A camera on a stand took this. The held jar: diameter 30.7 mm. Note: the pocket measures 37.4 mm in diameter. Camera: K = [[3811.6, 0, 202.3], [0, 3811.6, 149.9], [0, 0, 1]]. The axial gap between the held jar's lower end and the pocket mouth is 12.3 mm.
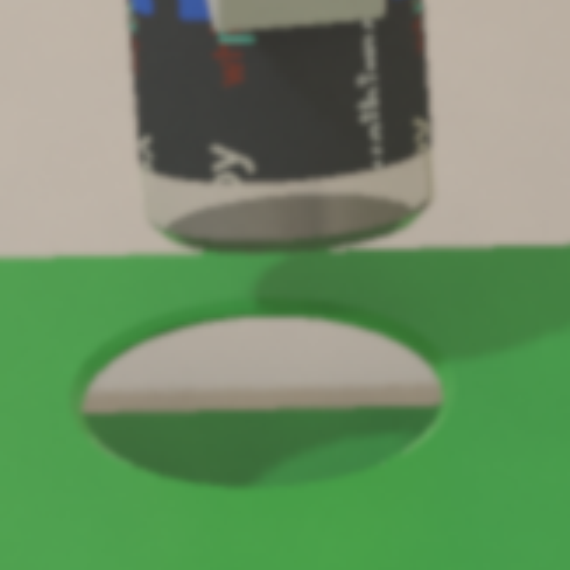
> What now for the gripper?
Tilt the held jar's back end 14° toward the camera, pivoting on its lower end. Shift the held jar 3.6 mm left and 13.3 mm toward the camera. Then guide it straight in.
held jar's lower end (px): x=290, y=223
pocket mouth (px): x=262, y=388
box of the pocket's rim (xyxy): [82, 303, 442, 480]
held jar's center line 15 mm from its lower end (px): x=280, y=83
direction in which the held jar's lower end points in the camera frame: [0.07, 0.97, 0.21]
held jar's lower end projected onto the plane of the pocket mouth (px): x=294, y=326
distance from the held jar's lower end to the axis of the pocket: 13.7 mm
